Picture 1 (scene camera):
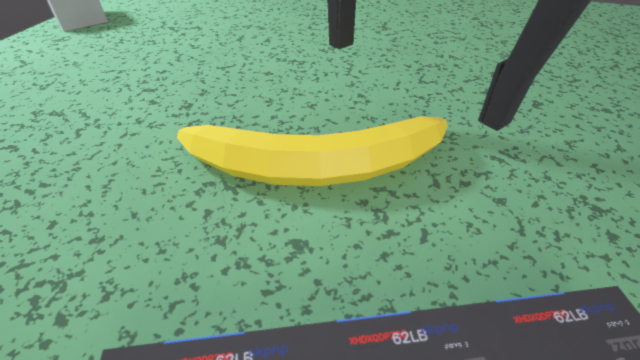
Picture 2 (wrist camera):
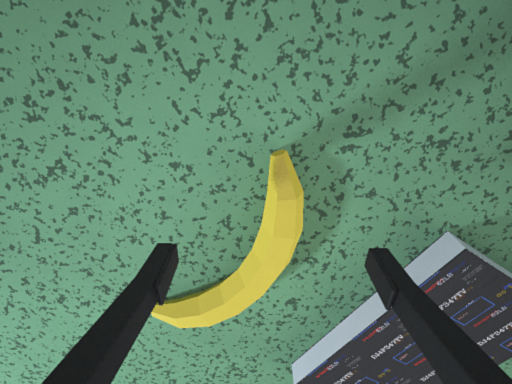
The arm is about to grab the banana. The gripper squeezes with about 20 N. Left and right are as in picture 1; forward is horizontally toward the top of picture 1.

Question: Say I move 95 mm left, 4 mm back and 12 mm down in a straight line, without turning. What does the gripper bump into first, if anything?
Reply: Nothing
